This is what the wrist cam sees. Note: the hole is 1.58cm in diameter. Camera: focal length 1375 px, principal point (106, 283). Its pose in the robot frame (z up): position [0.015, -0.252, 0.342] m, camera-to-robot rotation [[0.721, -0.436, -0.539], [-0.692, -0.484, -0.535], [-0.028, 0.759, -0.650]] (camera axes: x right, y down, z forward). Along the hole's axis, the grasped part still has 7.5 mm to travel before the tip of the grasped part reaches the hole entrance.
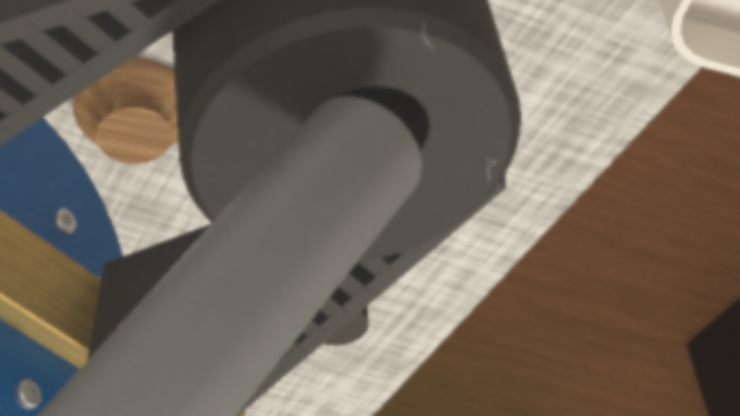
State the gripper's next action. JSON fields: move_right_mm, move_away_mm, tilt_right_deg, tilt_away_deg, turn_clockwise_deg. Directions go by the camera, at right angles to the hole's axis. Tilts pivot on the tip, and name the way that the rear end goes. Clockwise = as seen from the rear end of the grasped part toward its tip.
{"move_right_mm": 0.9, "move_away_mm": 4.3, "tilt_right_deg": 33, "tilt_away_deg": 11, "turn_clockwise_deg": 0}

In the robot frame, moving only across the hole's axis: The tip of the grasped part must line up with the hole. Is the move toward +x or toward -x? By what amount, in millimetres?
1.2 mm -x

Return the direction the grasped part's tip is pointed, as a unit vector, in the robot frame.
[0.37, -0.40, -0.84]

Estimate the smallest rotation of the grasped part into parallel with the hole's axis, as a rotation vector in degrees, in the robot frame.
[24, 25, -1]

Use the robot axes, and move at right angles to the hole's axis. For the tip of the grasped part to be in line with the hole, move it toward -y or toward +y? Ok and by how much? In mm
4.3 mm -y

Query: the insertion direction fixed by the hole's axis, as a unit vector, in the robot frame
[-0.04, 0.00, -1.00]
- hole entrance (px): (368, 133)
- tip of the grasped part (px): (363, 150)
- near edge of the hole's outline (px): (359, 88)
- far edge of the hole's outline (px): (376, 176)
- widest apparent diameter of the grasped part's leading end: 126 px
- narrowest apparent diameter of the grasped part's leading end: 90 px
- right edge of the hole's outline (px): (429, 121)
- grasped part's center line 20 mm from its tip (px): (283, 245)
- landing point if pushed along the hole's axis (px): (355, 110)
